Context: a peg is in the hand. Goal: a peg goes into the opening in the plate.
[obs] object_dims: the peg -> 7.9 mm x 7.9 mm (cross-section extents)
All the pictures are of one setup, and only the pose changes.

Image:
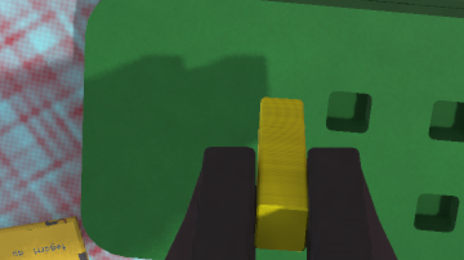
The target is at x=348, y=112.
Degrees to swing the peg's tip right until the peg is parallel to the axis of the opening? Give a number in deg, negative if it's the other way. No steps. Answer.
0
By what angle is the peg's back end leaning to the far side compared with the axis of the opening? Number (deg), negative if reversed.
4
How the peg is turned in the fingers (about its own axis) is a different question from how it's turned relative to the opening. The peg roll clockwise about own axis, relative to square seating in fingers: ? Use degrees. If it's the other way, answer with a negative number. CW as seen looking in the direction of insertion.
4
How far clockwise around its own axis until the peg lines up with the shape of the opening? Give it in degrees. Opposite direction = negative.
1

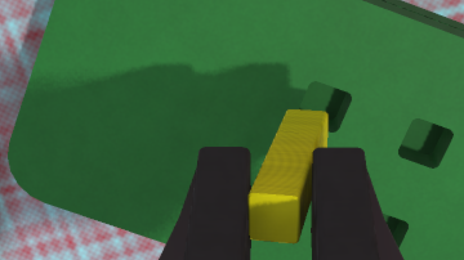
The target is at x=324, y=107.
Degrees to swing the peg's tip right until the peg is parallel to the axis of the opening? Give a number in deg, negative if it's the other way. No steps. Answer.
-11
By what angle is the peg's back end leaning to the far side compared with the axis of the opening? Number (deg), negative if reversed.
-3
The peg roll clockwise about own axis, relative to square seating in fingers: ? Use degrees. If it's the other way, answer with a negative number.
0
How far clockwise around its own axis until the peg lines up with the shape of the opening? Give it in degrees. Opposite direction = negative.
21

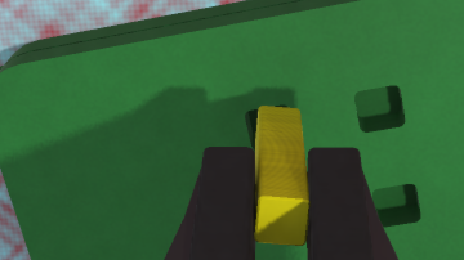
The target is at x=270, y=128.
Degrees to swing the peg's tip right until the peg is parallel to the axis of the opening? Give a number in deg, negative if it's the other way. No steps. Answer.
2
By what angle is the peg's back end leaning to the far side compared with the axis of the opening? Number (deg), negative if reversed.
-2
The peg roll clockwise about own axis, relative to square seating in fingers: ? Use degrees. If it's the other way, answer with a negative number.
5
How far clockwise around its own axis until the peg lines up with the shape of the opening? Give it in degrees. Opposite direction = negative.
-17

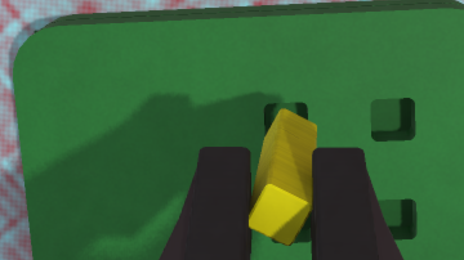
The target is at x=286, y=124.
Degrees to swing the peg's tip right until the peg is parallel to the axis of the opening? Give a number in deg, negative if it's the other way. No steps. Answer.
-3
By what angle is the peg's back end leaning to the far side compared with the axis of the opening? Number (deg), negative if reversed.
3
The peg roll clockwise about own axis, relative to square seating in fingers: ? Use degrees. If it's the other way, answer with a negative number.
27
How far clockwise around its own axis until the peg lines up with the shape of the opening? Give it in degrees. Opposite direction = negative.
-30

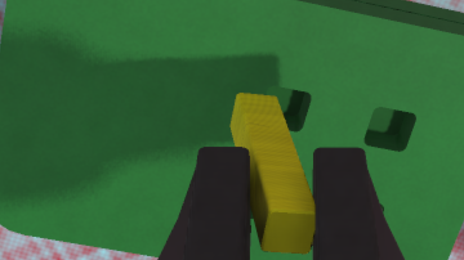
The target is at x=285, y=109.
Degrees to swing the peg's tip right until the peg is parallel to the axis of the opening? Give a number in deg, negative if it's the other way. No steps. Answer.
5
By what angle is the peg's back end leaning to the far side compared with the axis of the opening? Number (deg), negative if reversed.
3
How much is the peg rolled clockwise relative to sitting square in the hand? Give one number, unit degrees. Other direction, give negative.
11
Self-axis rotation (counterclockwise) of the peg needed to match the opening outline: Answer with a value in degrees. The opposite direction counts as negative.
-3

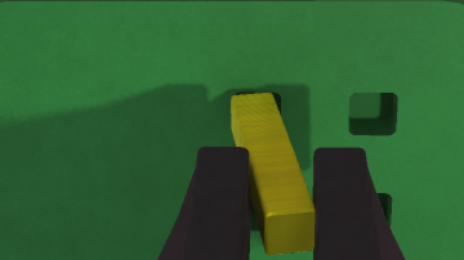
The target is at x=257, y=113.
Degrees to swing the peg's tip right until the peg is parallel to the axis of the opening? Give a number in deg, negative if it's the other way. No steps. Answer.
11
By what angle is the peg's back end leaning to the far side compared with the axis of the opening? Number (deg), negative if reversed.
3
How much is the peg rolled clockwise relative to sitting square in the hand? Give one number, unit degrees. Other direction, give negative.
0
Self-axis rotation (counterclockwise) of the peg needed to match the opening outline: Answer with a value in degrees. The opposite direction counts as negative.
0
